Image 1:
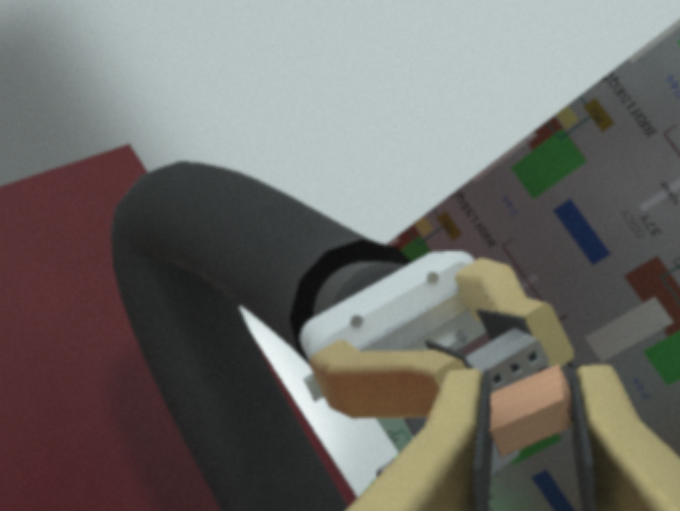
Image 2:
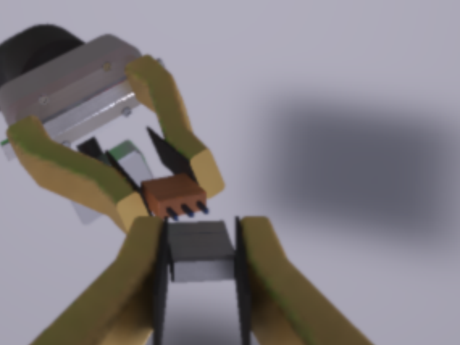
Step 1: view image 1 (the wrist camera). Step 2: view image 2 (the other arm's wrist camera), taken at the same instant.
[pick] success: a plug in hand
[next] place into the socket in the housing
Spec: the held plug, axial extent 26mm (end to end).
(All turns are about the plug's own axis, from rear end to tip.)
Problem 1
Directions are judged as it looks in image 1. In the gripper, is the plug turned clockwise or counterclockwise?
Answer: counterclockwise

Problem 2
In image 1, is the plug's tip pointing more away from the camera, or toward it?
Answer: away

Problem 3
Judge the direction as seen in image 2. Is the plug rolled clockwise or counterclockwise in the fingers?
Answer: clockwise
